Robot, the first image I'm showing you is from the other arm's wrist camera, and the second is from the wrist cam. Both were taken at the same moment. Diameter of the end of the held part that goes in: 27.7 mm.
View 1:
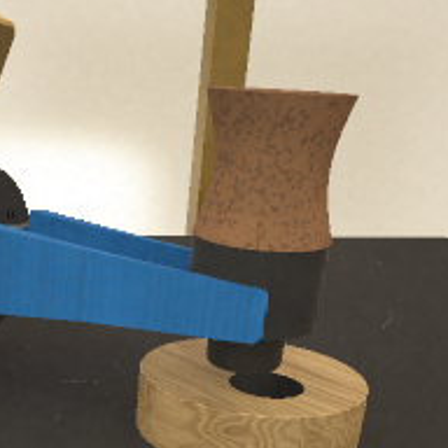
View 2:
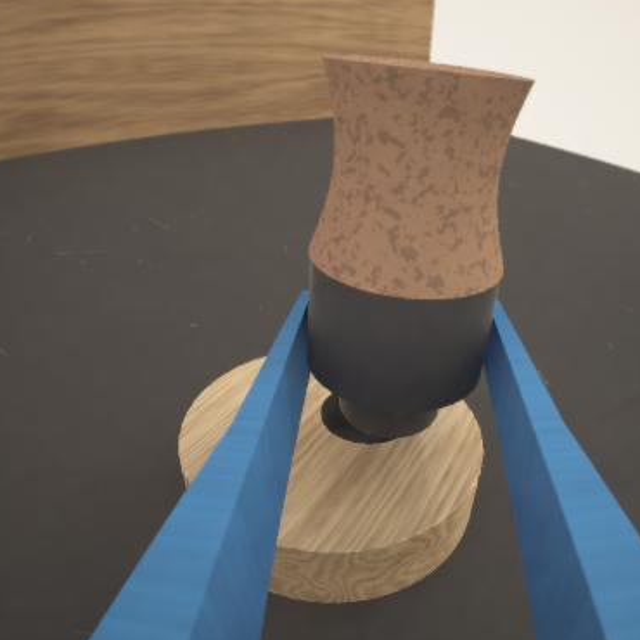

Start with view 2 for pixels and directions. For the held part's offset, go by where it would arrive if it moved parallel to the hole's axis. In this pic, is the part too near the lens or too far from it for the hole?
Too near
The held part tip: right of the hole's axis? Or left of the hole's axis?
right
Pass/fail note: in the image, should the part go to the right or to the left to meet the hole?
To the left
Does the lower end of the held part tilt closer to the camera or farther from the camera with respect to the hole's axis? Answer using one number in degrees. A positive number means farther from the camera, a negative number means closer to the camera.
-1
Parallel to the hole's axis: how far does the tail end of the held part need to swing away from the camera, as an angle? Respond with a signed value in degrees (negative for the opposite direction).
-1
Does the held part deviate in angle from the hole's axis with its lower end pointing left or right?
left
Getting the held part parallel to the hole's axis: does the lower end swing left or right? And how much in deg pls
right, 2°
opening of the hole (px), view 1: (266, 384)
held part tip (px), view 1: (242, 360)
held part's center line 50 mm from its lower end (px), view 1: (262, 223)
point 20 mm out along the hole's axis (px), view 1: (273, 333)
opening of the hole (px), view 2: (367, 412)
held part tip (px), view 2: (388, 407)
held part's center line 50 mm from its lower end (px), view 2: (408, 239)
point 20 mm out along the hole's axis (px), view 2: (370, 358)
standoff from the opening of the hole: 9.3 mm
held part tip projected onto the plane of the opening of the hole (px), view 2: (386, 432)
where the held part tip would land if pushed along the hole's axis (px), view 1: (239, 384)
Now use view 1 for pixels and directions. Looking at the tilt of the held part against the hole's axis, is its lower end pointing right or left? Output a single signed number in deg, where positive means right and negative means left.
-1
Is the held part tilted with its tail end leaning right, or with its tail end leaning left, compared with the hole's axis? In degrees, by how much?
right, 1°
